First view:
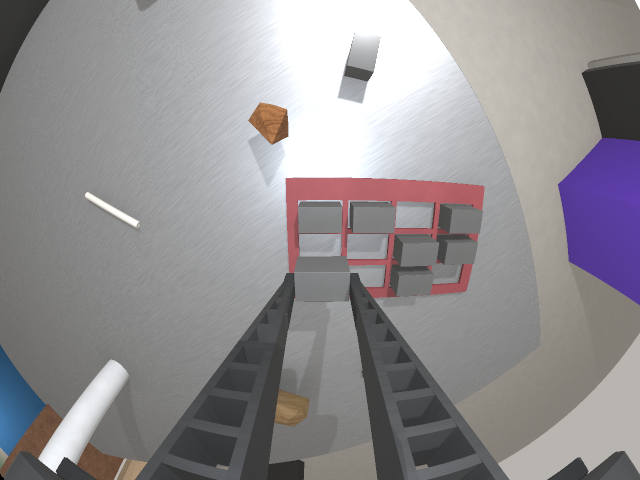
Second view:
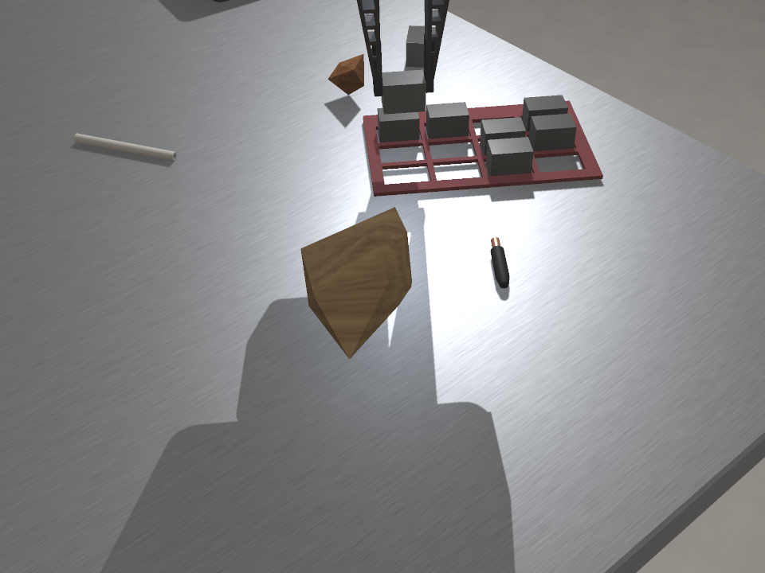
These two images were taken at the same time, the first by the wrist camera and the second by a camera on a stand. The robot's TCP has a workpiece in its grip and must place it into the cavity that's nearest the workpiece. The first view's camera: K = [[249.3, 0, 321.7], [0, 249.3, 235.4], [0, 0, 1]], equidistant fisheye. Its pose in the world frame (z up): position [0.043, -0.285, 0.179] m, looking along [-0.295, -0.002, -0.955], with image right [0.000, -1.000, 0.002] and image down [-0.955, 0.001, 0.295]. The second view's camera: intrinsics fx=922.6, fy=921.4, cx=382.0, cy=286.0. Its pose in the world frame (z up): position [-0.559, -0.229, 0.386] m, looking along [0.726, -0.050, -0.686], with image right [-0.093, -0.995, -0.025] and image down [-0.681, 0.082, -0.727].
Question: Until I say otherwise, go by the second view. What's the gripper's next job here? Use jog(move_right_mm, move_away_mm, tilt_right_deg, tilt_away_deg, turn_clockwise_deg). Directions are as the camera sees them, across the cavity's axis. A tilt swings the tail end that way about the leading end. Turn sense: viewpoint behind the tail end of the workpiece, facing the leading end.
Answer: jog(-1.2, 0.0, 0, 0, 0)
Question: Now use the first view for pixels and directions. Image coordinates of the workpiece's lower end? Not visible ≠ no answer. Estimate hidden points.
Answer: [322, 269]
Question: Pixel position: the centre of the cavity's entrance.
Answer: [320, 247]
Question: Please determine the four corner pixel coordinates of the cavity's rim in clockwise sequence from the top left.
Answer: [298, 234], [342, 234], [341, 260], [299, 260]
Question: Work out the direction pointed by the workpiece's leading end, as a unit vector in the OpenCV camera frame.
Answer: [0.00, -0.30, 0.96]
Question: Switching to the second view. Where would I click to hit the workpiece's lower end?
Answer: [403, 105]
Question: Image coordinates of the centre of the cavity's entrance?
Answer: [402, 152]
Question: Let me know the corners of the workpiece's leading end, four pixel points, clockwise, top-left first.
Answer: [381, 100], [422, 97], [425, 111], [383, 114]
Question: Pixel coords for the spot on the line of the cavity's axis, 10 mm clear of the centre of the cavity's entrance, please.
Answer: [402, 140]
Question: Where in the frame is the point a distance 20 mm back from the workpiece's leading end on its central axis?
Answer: [403, 80]
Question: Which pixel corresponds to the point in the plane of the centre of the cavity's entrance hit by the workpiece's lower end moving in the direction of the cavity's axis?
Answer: [403, 152]
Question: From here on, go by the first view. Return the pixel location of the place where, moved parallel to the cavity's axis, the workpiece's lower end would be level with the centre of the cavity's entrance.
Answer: [321, 247]
